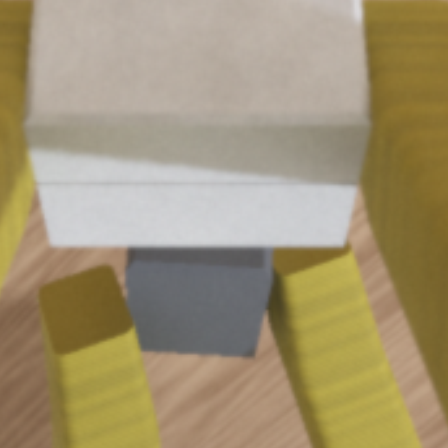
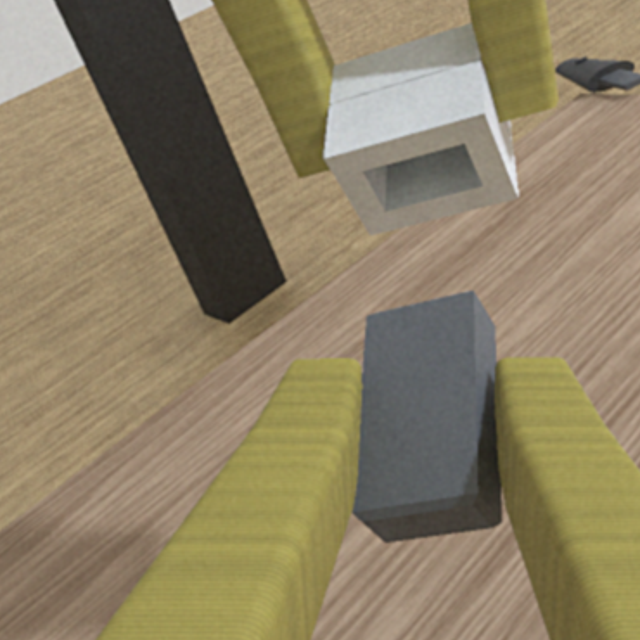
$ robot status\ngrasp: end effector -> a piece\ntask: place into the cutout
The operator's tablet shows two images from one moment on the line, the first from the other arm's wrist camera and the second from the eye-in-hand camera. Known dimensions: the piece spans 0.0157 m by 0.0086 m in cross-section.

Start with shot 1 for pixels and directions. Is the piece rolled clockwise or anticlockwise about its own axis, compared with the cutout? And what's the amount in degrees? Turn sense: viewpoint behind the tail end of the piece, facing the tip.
Anticlockwise, 3 degrees
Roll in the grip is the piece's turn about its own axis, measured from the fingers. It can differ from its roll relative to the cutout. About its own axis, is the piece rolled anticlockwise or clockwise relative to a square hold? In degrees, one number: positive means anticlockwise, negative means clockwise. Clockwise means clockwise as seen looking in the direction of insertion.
22
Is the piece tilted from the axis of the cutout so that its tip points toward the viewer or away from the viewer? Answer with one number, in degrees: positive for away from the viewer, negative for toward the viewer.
-1
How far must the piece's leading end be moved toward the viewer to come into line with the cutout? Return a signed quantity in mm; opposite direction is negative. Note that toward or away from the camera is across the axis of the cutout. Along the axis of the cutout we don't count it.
2
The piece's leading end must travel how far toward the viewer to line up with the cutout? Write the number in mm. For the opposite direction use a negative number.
2
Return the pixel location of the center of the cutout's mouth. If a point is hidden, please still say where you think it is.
(197, 146)
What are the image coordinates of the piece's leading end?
(200, 233)
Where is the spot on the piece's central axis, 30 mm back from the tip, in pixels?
(192, 320)
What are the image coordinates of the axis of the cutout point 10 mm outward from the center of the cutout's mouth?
(197, 191)
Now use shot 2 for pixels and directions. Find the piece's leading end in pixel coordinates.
(431, 315)
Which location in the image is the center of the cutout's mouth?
(423, 178)
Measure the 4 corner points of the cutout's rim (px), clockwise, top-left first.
(362, 171), (464, 143), (483, 186), (385, 211)
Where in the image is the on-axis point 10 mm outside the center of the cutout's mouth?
(423, 225)
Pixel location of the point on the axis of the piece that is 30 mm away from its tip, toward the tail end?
(427, 523)
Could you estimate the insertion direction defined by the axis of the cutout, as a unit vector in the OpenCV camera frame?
[0.01, -0.75, 0.66]
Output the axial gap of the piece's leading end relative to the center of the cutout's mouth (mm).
26 mm
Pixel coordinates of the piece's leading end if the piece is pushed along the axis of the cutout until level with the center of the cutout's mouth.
(429, 186)
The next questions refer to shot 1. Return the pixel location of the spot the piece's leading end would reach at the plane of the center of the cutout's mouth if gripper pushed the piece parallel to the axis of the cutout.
(201, 127)
